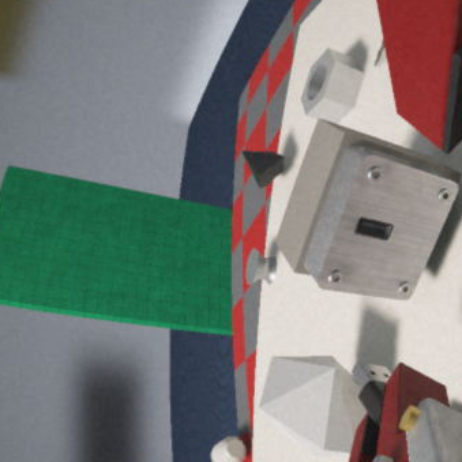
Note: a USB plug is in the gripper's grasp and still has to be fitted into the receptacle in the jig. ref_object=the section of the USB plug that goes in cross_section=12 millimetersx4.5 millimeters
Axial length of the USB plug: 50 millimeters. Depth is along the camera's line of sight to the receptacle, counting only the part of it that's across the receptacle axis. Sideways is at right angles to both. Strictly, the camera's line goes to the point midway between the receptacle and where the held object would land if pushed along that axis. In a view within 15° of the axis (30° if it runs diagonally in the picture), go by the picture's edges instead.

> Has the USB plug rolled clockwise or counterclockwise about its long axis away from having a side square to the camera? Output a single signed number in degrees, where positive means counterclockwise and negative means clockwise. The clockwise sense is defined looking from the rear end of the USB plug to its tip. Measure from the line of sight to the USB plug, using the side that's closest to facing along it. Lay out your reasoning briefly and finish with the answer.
Across its tip, its midline runs from [365, 374] to [371, 363]
Square to the camera, that would run from [362, 373] to [374, 365]
So it's rolled about 33° counterclockwise
So: 33
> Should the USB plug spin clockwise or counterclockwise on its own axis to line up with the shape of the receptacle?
Counterclockwise
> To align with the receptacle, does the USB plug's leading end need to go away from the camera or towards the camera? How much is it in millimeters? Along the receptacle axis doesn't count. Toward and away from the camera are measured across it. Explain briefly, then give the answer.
Tip at [368, 369], receptacle at [374, 229]
Gap along the axis ≈ 25.9 mm
Pushed straight in, it lands at [338, 325]
Its miss has a component of 51.1 px away from the camera
Scale that way ≈ 2.31 px/mm
Offset = 51.1 / 2.31 = 22.1 mm
So: Towards, 22.1 mm
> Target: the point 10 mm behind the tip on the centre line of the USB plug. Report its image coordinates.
[382, 388]
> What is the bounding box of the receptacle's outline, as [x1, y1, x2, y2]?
[355, 218, 392, 239]
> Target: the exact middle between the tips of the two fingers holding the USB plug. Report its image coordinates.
[400, 409]
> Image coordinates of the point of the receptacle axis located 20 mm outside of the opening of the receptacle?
[402, 255]
